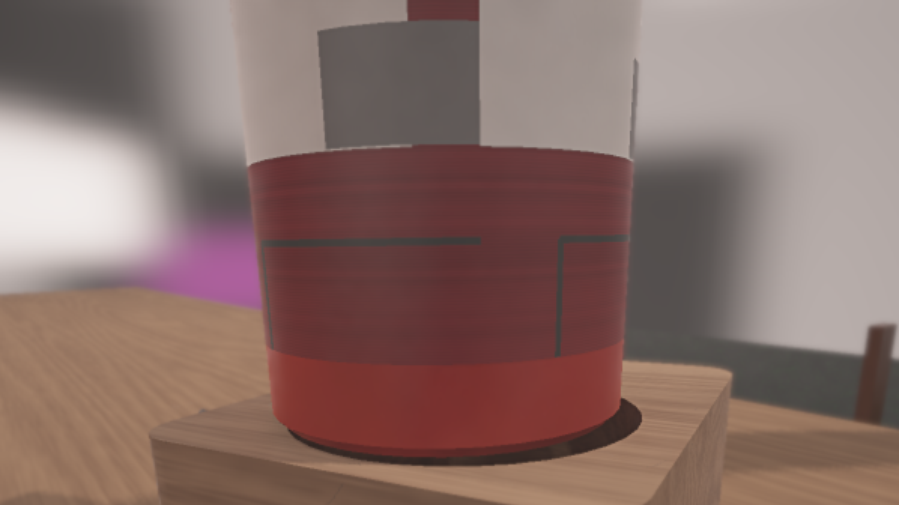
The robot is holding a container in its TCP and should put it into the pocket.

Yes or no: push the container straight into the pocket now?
No. Move the container 0.003 m right. Then slide it straight in.

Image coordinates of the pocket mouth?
[464, 409]

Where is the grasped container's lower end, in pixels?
[447, 406]

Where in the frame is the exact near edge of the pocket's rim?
[468, 466]

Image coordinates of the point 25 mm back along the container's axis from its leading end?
[444, 273]

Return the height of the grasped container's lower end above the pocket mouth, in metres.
0.001

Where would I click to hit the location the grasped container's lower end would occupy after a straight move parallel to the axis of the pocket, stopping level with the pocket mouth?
[448, 410]
